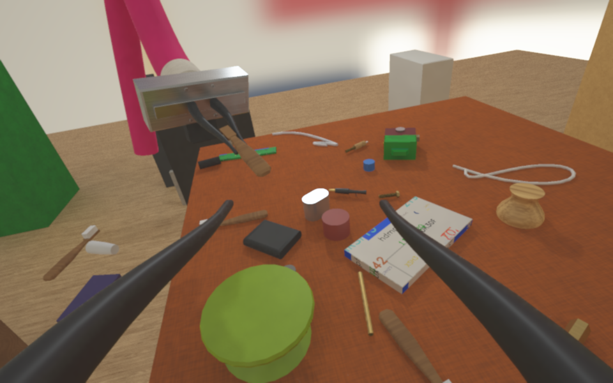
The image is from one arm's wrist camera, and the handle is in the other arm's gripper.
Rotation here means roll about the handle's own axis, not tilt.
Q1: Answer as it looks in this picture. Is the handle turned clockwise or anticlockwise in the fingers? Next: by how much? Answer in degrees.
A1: Anticlockwise, 13°

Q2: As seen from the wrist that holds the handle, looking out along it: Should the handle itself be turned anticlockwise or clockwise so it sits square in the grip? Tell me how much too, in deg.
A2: Anticlockwise, 13°

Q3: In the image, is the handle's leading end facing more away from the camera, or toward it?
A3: Toward
